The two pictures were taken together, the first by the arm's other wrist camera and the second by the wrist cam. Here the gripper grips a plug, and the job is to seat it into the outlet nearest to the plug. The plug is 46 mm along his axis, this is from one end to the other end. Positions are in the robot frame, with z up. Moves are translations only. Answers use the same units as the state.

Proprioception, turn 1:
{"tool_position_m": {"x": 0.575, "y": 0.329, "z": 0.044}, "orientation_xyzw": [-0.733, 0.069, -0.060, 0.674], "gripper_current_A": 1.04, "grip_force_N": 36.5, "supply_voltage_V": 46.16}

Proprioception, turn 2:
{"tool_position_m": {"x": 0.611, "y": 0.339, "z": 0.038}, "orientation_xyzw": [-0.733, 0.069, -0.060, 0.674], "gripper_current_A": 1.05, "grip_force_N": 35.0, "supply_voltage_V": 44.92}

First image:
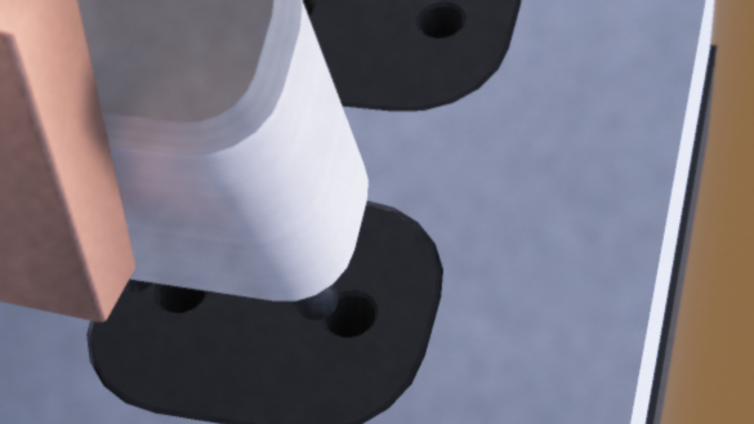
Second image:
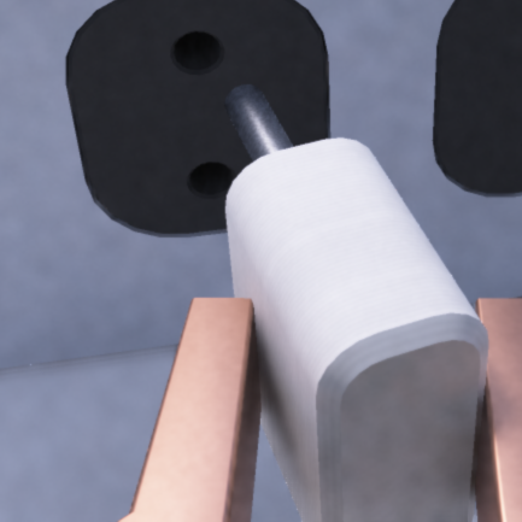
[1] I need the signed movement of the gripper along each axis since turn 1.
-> {"x": 0.036, "y": 0.010, "z": -0.006}
